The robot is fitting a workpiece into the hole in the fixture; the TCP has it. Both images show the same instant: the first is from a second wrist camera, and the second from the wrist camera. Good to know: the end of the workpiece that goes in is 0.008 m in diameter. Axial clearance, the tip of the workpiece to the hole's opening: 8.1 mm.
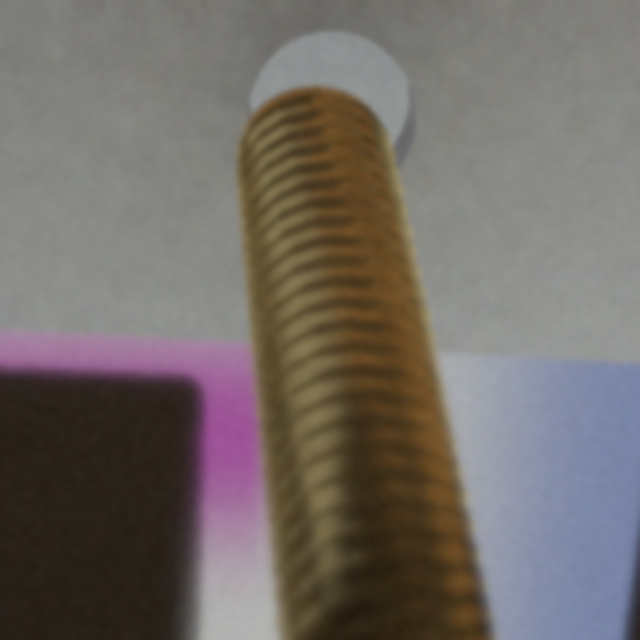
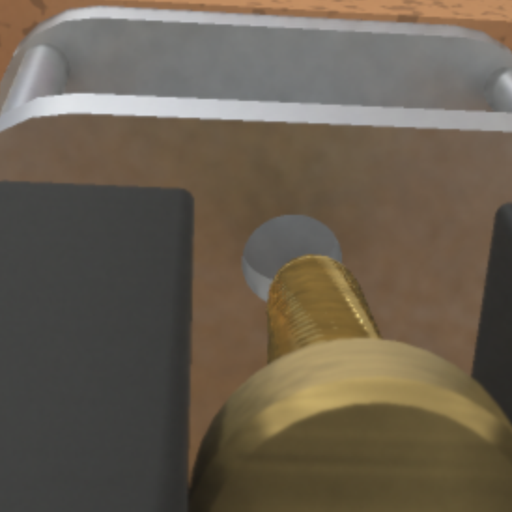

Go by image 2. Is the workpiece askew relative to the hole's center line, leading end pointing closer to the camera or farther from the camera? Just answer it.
farther
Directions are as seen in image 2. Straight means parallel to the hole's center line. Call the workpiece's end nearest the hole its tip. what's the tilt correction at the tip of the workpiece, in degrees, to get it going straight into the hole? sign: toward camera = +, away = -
+15°
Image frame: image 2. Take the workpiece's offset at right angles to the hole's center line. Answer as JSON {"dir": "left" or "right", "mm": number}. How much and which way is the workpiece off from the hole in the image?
{"dir": "right", "mm": 1.2}
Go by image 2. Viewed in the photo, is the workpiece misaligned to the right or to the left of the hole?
Right
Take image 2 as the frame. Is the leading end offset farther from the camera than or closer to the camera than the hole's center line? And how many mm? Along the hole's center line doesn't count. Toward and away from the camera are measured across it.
farther, 0.2 mm
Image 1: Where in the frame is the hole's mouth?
[332, 119]
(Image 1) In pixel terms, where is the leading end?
[313, 155]
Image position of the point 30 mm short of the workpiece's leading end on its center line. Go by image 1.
[371, 538]
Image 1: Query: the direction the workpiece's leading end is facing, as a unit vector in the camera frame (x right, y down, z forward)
[-0.11, -0.70, 0.71]
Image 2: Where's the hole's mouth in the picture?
[292, 261]
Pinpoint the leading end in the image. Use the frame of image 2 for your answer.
[314, 300]
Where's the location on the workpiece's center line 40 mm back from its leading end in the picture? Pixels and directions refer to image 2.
[345, 443]
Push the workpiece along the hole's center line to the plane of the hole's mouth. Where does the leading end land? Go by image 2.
[305, 261]
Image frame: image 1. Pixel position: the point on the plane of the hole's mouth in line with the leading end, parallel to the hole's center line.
[310, 118]
